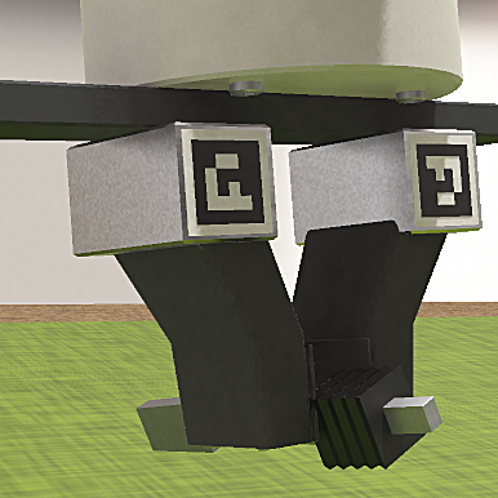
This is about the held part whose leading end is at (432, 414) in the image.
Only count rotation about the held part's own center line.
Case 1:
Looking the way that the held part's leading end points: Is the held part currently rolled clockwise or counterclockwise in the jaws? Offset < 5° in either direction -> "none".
Clockwise
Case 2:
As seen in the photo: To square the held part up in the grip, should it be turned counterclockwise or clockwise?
Clockwise
